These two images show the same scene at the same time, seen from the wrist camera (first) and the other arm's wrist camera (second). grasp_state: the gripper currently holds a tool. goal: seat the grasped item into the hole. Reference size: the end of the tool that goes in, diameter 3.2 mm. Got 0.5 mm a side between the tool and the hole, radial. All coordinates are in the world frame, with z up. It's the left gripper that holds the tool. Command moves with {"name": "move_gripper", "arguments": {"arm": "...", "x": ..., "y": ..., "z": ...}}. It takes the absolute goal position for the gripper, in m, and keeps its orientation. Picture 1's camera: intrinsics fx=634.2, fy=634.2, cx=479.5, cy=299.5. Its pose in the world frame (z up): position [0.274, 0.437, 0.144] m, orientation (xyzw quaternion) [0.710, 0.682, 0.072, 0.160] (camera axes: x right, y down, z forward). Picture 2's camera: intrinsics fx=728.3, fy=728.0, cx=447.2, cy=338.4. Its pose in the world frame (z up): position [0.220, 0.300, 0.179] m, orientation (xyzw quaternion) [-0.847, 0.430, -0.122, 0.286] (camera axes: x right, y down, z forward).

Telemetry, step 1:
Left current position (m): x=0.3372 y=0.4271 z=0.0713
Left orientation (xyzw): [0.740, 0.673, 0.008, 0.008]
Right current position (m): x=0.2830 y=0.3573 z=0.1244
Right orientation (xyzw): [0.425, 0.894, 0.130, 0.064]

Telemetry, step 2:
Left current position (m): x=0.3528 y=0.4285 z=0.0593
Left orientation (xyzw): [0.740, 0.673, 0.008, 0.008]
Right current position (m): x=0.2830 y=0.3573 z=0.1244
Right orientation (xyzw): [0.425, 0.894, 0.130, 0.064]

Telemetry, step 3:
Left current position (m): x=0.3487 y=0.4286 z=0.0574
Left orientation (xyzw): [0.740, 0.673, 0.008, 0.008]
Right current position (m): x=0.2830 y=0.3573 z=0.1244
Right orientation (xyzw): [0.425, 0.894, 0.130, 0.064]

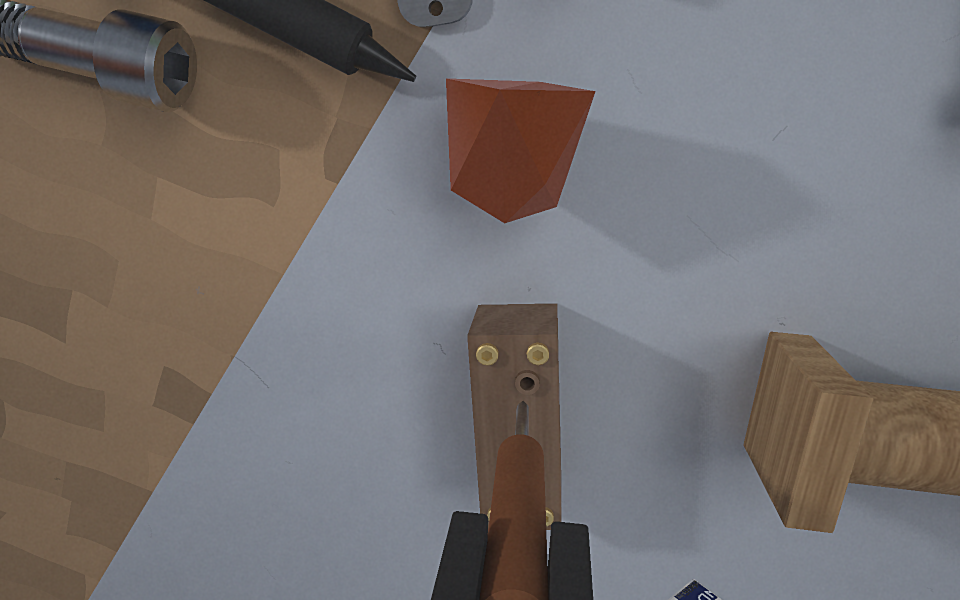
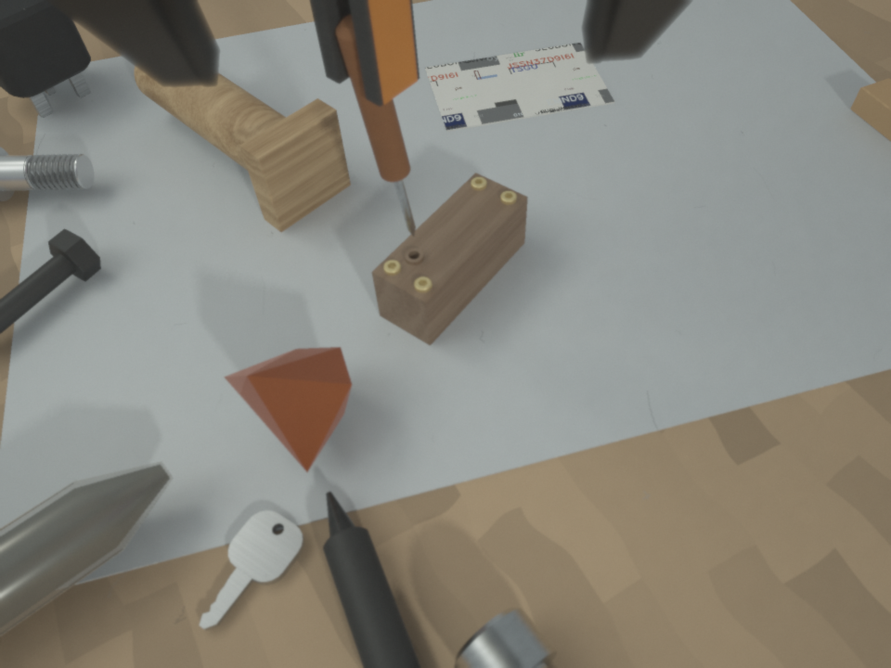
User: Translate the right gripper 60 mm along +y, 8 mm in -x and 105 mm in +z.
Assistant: {"name": "move_gripper", "arguments": {"arm": "right", "x": 0.2750, "y": 0.4173, "z": 0.2294}}
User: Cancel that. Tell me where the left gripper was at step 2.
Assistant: x=0.3528 y=0.4285 z=0.0593
